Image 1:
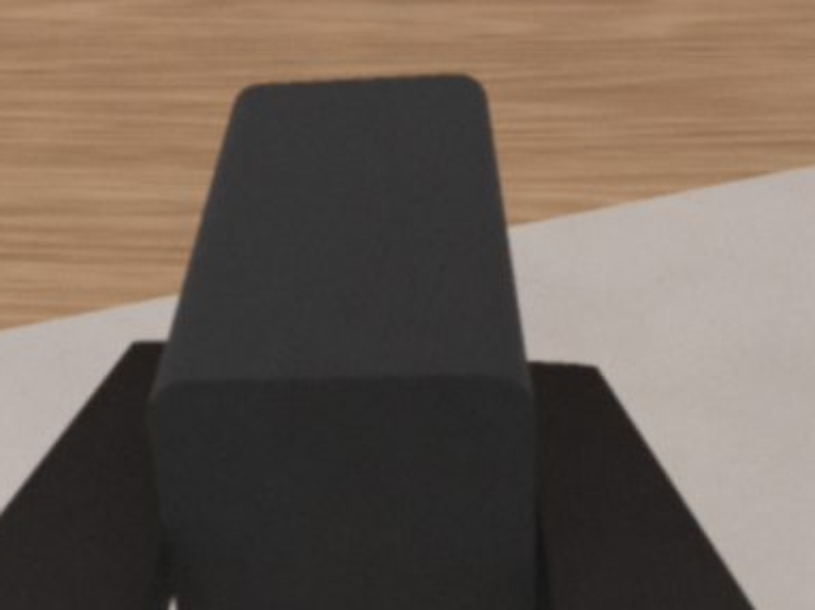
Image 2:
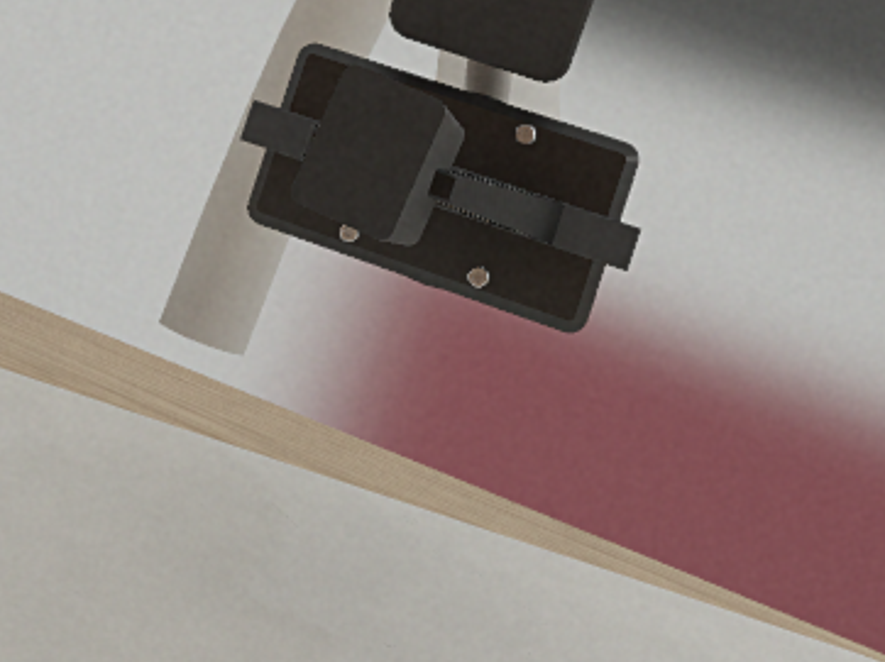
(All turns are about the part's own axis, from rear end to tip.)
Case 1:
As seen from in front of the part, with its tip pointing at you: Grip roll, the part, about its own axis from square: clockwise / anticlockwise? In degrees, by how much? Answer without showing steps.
clockwise, 5 degrees
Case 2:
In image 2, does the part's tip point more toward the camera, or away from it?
toward
